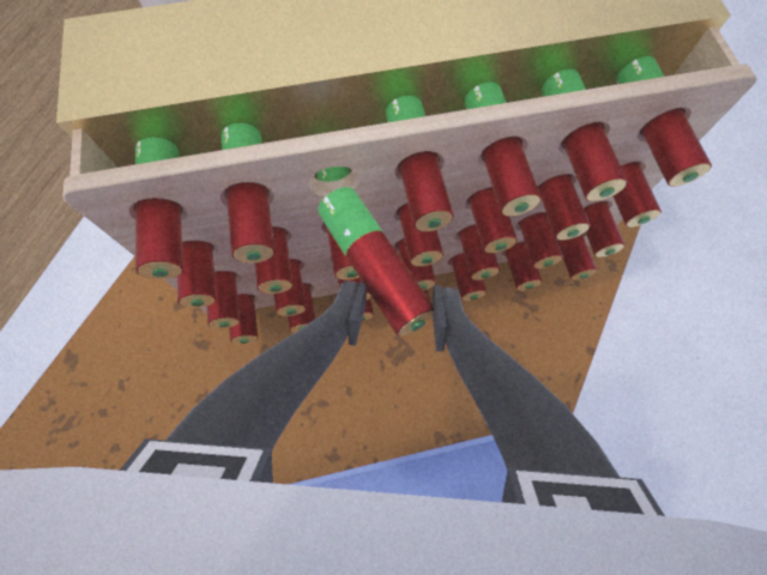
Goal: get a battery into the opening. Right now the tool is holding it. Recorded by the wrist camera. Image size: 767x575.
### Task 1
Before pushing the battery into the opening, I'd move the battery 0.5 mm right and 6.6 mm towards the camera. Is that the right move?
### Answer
Not yet. That move goes the wrong way. Swing the battery's back end 20° left, pivoting on its tip. Shift the battery 0.5 mm right and 6.6 mm away from the camera. Then slide it straight in.
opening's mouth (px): (334, 182)
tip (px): (336, 201)
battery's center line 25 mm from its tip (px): (374, 259)
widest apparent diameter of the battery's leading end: 42 px
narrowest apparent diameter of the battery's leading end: 22 px
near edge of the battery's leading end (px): (334, 189)
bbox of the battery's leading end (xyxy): [317, 186, 355, 216]
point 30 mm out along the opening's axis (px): (348, 257)
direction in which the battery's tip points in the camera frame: [-0.52, -0.79, 0.32]
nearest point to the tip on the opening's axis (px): (339, 211)
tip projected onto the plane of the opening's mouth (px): (331, 171)
